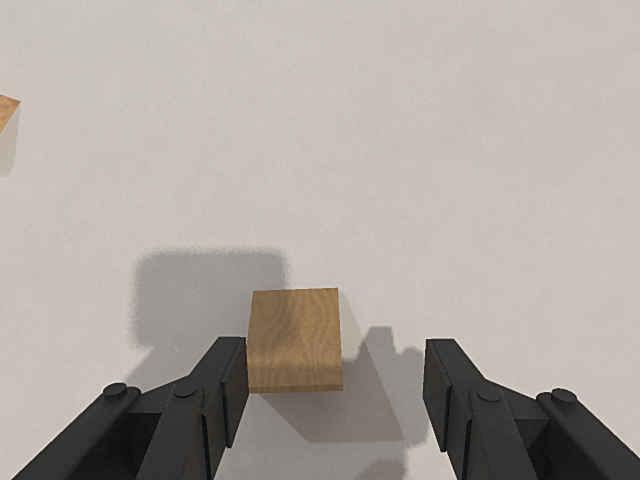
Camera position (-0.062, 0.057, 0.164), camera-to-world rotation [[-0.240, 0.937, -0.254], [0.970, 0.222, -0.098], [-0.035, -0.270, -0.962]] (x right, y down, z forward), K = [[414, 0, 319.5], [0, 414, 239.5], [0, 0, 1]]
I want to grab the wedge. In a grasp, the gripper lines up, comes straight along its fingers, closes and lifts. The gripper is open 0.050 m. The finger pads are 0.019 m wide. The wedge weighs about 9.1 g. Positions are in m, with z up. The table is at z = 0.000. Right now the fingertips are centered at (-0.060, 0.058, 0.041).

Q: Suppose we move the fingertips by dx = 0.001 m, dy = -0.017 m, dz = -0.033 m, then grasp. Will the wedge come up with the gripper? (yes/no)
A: yes

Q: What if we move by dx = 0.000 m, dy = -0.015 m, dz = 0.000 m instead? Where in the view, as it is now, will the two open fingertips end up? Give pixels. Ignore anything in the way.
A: (198, 354) and (372, 356)

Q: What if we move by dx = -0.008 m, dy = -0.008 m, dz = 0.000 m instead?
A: (230, 330) and (401, 332)

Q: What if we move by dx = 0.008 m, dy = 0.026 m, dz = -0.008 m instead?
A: (329, 414) and (502, 417)
